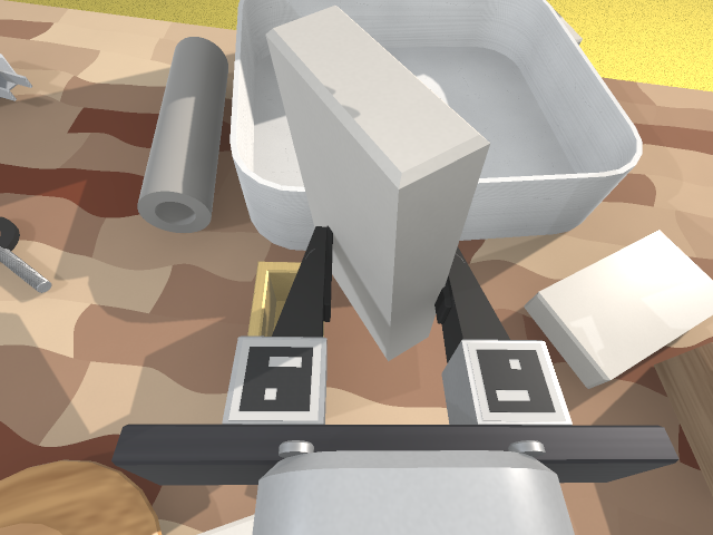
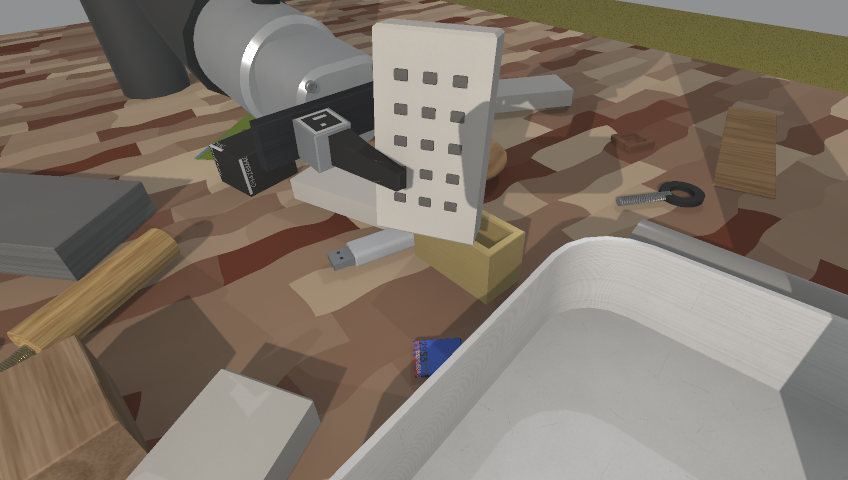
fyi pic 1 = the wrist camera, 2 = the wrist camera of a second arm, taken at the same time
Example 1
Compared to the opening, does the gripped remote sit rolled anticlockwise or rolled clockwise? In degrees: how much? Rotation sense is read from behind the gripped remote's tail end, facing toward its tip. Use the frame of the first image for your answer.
30° anticlockwise
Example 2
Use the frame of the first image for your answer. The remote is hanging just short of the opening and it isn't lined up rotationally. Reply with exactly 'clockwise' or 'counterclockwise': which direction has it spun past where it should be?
counterclockwise
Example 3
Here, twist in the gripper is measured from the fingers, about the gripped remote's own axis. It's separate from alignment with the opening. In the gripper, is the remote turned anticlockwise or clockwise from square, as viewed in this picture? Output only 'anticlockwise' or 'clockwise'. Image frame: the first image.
anticlockwise
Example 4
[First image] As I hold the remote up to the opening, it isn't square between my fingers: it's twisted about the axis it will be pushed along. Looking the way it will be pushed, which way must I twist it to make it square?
Clockwise
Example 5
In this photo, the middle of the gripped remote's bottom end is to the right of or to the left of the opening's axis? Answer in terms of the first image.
Right
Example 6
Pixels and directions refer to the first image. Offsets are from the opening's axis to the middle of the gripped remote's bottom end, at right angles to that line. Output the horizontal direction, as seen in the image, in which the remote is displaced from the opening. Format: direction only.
right
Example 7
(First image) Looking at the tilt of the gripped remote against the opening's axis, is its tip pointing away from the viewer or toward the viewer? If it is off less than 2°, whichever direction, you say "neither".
neither
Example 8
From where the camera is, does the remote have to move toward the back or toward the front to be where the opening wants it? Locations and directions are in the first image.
front
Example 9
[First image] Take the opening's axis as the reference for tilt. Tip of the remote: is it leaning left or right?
Right.
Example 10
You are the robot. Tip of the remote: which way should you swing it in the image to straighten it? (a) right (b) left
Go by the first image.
b
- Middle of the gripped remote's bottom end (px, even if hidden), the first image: [372, 297]
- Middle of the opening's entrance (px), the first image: [285, 326]
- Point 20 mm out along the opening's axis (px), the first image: [279, 302]
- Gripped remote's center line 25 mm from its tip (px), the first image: [370, 259]
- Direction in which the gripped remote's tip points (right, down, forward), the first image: [0.05, 0.49, 0.87]
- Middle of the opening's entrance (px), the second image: [466, 219]
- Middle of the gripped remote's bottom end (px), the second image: [428, 228]
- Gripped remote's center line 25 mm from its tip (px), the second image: [431, 176]
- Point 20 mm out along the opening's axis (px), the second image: [467, 185]
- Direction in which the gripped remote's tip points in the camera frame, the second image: [-0.04, 0.83, 0.55]
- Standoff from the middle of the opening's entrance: 13 mm
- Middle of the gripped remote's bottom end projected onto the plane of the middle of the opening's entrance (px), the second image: [429, 252]
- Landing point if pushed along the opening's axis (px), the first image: [368, 313]
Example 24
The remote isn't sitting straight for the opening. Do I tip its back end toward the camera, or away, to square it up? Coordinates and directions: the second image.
Toward
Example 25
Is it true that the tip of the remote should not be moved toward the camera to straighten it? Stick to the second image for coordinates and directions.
Yes
